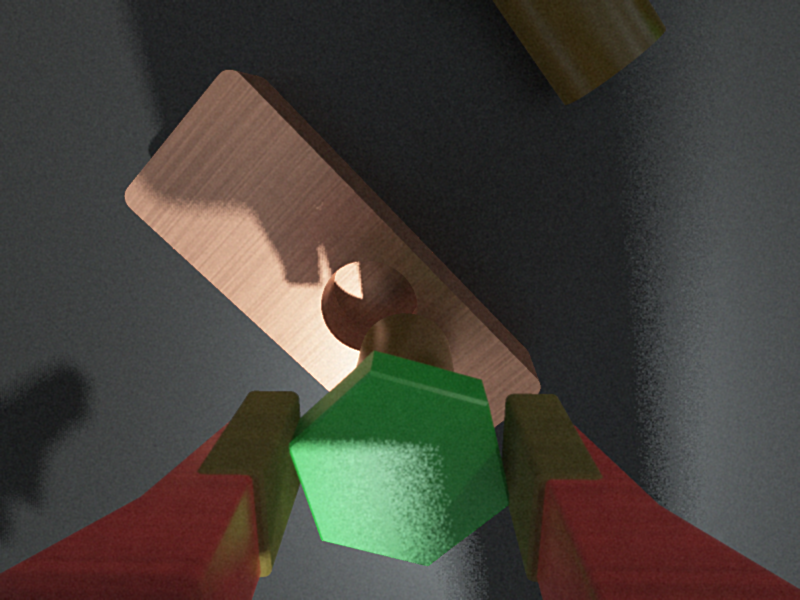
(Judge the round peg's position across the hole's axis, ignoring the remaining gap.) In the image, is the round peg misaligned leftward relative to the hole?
No
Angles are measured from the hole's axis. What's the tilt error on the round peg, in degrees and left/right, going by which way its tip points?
3° left
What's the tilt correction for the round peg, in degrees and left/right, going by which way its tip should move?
3° right
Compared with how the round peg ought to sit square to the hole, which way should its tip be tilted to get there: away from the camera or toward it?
Toward it
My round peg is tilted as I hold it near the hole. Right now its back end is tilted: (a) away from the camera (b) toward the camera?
b
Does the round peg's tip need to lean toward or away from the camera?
It needs to lean toward the camera.
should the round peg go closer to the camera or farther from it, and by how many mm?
closer to the camera, 9.0 mm
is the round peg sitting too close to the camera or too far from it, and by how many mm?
too far from the camera, 9.0 mm
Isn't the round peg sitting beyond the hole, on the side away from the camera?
Yes
